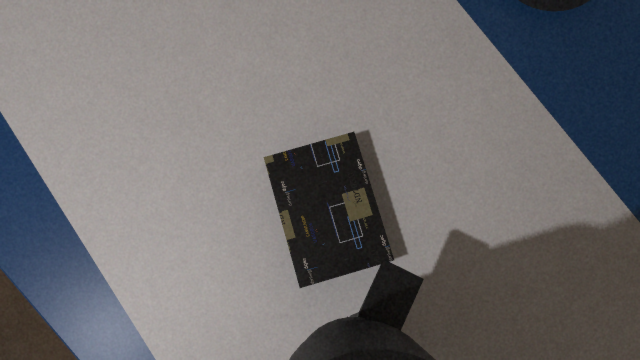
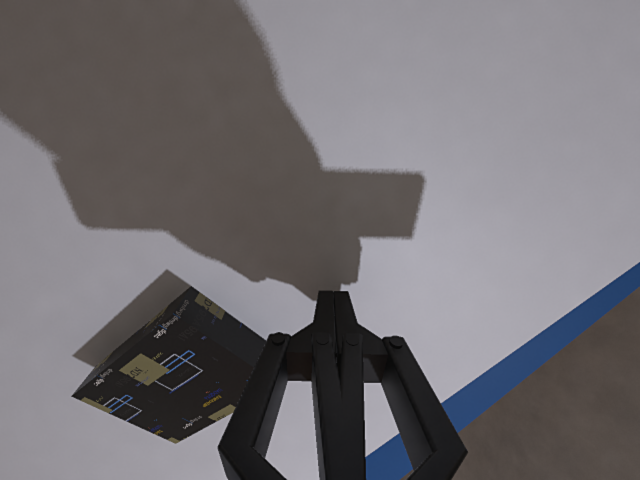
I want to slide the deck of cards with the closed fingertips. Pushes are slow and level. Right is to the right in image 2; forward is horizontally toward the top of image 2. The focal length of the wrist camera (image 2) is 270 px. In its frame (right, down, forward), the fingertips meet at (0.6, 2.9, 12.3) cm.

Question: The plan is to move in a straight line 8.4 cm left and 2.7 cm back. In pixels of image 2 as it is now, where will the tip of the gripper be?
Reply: (163, 343)

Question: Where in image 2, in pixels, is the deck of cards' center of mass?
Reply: (182, 374)

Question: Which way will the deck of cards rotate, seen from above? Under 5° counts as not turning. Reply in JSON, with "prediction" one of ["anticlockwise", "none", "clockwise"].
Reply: {"prediction": "anticlockwise"}

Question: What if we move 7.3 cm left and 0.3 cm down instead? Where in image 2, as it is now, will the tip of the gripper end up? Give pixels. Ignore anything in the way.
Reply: (176, 299)
